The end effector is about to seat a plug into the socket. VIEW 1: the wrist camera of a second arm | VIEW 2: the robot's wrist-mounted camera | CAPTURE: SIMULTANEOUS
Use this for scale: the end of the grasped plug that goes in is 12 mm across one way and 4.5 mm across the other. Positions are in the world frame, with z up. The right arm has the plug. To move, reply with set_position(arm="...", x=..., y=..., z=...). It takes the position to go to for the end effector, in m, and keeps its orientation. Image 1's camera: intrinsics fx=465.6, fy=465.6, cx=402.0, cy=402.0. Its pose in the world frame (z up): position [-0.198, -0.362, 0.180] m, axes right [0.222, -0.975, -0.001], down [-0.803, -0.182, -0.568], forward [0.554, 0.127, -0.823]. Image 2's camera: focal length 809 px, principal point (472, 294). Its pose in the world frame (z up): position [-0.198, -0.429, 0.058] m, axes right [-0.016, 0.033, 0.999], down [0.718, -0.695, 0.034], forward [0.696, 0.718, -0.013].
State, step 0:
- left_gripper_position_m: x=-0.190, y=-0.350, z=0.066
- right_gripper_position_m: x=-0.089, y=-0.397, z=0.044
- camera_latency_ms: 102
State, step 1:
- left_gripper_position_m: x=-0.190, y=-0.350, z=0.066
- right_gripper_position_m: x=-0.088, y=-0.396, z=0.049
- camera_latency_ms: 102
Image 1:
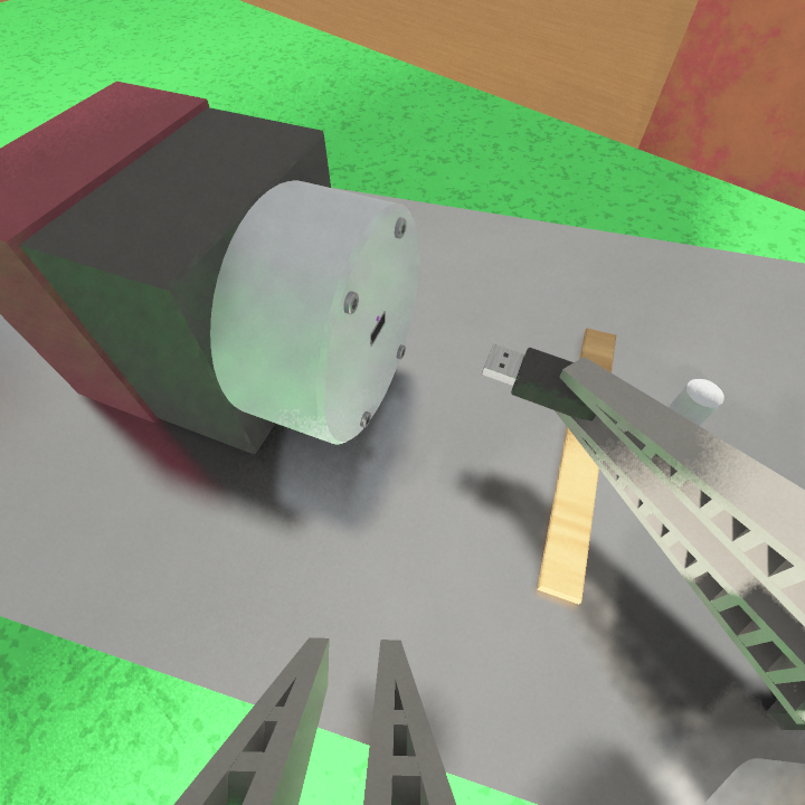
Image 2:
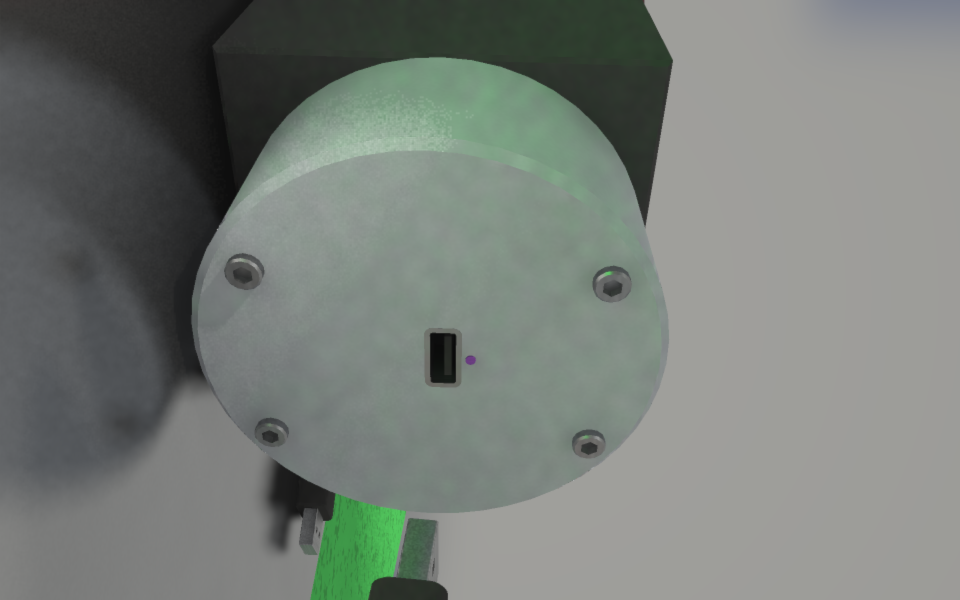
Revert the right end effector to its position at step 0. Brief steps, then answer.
Now at x=-0.088, y=-0.396, z=0.049
Move by x=-0.001, y=-0.001, z=-0.005
x: -0.088 - 0.001 = -0.089
y: -0.396 - 0.001 = -0.397
z: 0.049 - 0.005 = 0.044
Answer: set_position(arm="right", x=-0.089, y=-0.397, z=0.044)
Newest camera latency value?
102 ms
